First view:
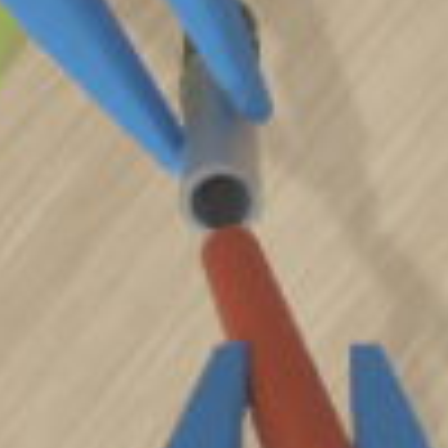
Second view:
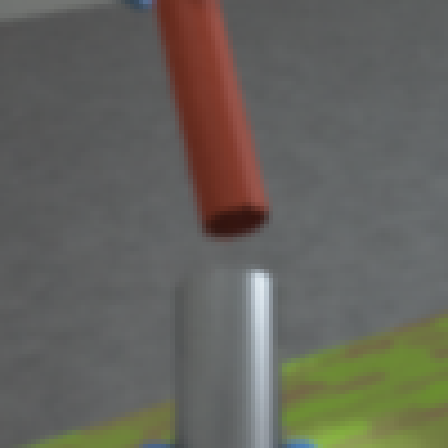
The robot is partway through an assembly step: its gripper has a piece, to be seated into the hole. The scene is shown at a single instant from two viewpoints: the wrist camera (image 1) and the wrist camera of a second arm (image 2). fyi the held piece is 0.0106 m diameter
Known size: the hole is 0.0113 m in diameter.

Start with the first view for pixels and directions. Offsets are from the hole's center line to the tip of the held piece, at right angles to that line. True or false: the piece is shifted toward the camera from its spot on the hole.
False

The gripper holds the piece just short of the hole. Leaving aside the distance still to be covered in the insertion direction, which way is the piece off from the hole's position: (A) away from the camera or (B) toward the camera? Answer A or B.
A

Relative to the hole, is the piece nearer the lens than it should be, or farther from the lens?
Farther

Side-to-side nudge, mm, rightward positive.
-2 mm

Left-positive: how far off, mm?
-2 mm

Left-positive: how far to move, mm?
2 mm

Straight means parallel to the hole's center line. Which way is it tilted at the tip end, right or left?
left

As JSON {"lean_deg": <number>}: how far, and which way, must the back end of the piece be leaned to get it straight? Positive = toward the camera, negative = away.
{"lean_deg": -7}
